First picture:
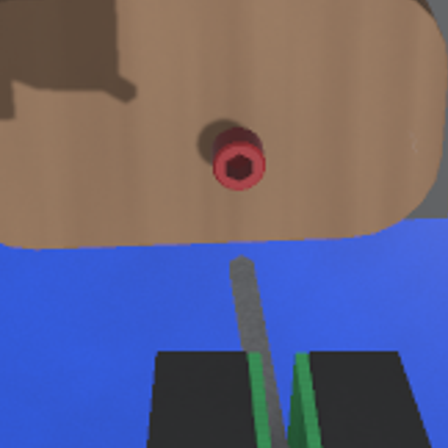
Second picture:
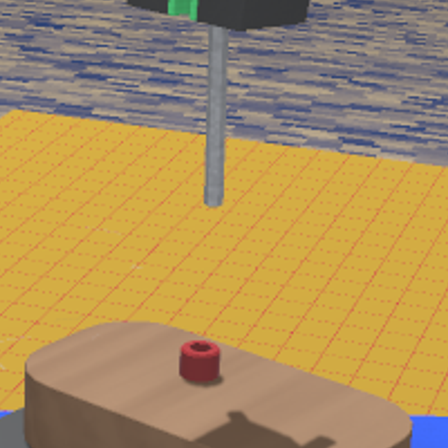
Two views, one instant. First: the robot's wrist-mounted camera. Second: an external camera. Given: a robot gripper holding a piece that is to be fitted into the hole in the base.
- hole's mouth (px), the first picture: (239, 167)
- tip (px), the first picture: (241, 266)
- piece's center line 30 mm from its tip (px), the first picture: (266, 410)
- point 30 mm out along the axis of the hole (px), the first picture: (254, 282)
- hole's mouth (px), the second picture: (200, 347)
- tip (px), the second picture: (213, 204)
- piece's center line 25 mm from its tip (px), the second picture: (217, 59)
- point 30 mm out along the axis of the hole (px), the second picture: (209, 182)
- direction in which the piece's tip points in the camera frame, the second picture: [-0.01, 0.95, 0.32]
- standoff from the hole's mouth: 27 mm
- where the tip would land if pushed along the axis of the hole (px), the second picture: (205, 349)
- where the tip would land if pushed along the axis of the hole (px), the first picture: (229, 166)
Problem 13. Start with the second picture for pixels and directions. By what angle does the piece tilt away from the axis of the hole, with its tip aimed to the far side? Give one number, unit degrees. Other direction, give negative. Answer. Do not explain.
-1
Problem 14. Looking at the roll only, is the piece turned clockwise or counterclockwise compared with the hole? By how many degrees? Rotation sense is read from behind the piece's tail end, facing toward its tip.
Can't tell exactly from this view: probably between 17 degrees clockwise and 12 degrees counterclockwise. I'd look again from closer, or from another side.
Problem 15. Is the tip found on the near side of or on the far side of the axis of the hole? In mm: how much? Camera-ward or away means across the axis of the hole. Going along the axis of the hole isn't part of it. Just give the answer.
near side, 1 mm
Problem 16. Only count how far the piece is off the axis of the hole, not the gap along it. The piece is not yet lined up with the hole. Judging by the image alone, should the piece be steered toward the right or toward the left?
Toward the left
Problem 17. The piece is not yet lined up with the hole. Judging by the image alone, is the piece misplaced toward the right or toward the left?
Toward the right
